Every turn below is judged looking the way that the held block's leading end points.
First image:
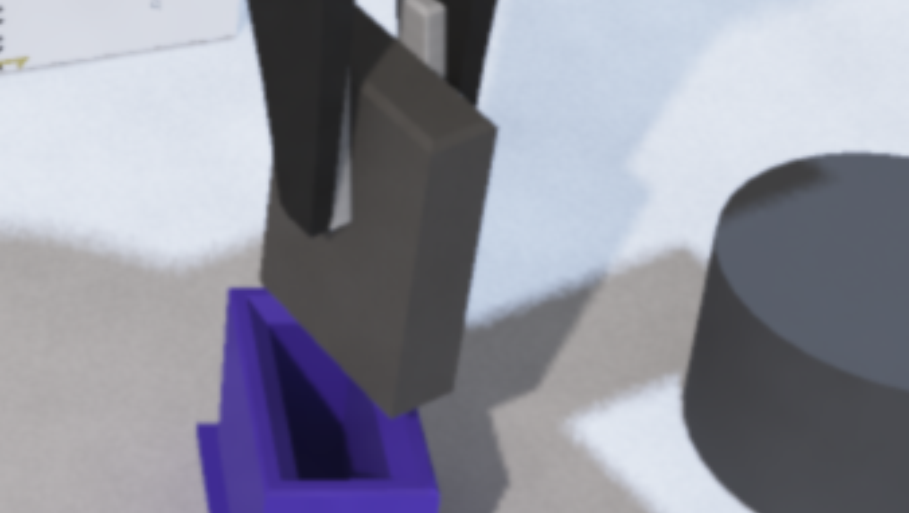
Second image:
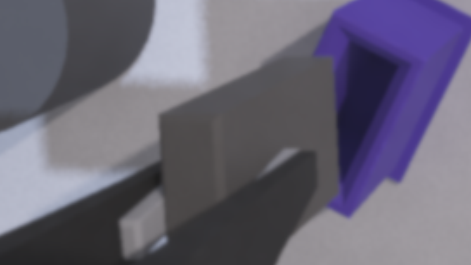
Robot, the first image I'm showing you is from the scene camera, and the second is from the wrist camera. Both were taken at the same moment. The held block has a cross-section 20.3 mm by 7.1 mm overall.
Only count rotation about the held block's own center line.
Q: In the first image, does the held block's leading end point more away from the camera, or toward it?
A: away

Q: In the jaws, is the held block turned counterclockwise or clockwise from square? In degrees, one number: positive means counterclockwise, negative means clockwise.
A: 2
